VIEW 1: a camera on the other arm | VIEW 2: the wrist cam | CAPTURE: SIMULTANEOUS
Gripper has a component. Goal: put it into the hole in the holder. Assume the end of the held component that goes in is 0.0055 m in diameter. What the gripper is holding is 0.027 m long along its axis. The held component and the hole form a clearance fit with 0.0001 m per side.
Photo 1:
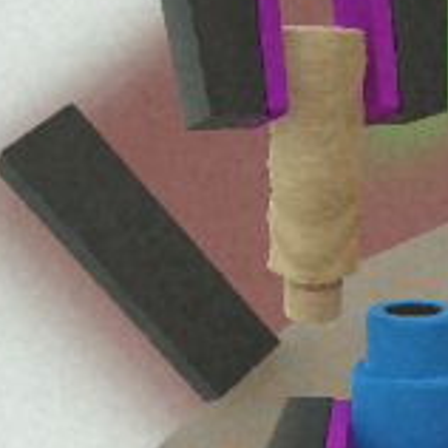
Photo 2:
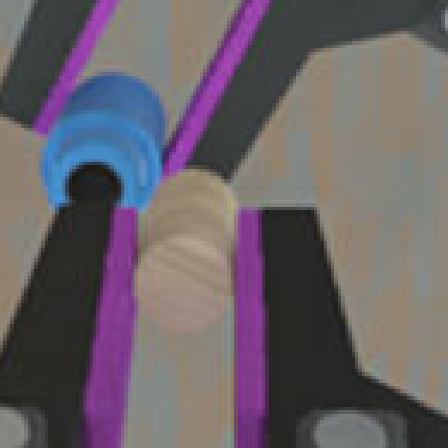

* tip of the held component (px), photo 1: (313, 314)
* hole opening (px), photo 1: (413, 309)
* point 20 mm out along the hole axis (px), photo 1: (412, 111)
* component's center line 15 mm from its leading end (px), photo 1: (316, 164)
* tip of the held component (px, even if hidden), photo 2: (195, 200)
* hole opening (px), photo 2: (93, 188)
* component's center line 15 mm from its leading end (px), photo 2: (189, 241)
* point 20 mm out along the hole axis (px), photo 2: (71, 263)
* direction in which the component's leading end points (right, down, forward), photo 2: [0.00, -0.18, 0.98]
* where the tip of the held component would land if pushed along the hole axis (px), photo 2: (195, 199)
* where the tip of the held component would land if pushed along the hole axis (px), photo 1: (313, 318)
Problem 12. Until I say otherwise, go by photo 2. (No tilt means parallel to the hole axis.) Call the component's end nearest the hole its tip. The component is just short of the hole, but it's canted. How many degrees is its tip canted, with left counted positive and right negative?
-2°
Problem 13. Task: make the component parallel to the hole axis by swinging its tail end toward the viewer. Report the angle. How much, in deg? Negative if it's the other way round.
-5
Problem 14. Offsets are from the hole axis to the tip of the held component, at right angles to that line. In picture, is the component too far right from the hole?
Yes
